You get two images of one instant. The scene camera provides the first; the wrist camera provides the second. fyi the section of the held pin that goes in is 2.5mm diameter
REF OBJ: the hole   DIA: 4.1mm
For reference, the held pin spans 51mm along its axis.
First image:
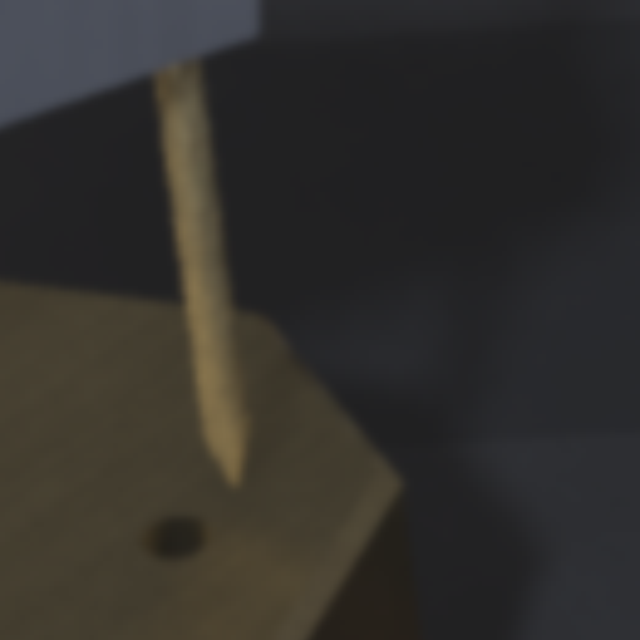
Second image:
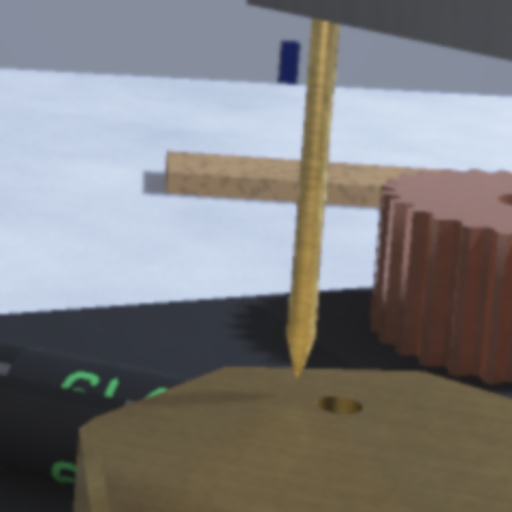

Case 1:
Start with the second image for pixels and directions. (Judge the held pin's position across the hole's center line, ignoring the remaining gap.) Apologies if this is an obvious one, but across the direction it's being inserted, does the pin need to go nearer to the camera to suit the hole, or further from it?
nearer
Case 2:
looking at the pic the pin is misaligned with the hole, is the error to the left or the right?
to the left
